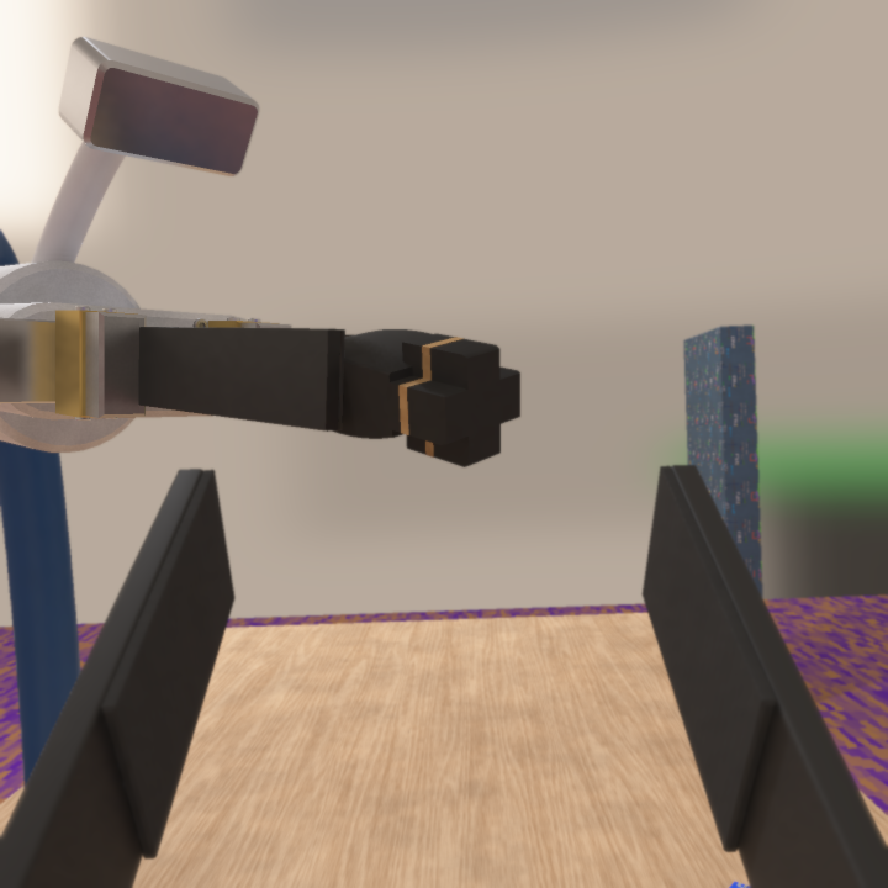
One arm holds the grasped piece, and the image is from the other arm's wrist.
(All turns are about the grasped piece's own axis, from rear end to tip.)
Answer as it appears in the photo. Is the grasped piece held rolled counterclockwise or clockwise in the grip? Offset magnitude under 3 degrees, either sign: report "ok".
Counterclockwise

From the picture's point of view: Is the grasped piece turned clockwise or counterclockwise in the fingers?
Counterclockwise
